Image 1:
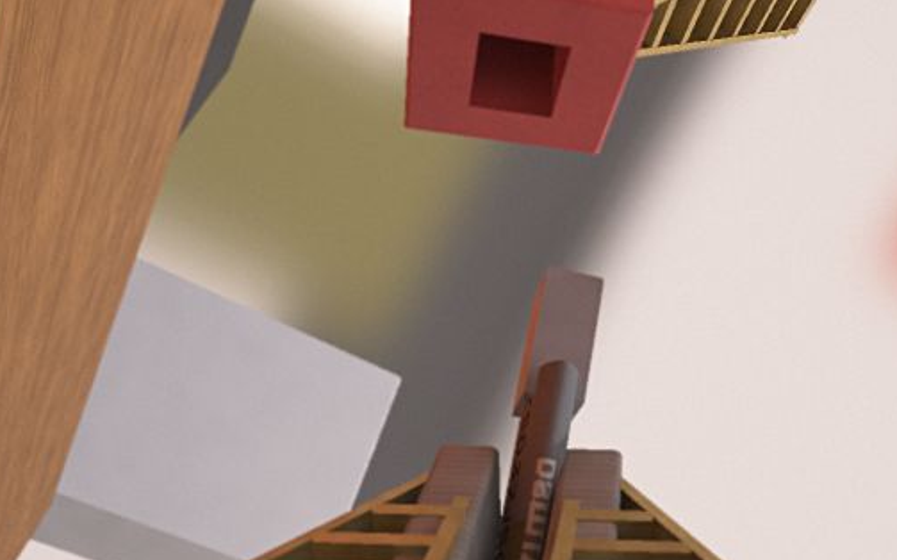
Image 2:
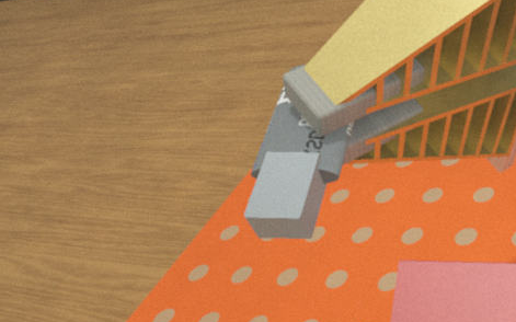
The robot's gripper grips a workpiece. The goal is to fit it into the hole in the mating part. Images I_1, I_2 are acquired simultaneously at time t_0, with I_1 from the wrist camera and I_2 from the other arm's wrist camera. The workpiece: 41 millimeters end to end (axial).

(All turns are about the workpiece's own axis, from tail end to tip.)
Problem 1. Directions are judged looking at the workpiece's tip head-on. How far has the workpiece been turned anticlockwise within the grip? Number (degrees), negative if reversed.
14
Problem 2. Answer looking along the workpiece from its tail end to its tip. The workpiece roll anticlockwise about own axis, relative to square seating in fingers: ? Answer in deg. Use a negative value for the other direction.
-14
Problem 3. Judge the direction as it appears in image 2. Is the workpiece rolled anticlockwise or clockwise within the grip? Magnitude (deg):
Anticlockwise, 14°
